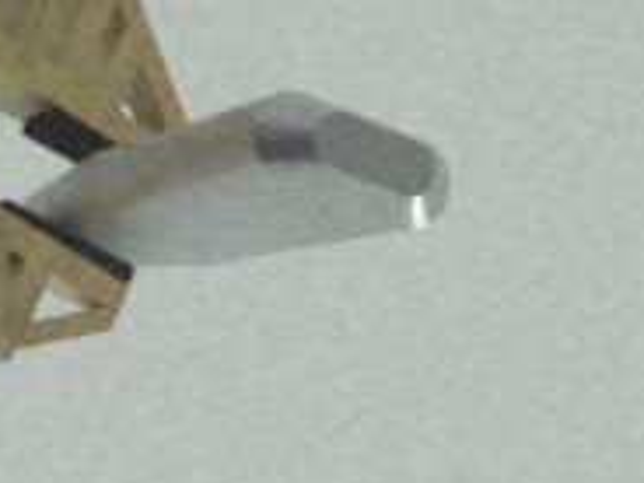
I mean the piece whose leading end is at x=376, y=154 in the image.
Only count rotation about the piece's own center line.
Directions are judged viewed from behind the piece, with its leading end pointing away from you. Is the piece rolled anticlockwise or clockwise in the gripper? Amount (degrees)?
clockwise, 7.9 degrees

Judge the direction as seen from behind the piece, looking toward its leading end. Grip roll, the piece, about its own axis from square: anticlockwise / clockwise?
clockwise

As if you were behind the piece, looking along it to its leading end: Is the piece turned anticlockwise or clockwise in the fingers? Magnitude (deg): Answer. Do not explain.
clockwise, 7.9 degrees
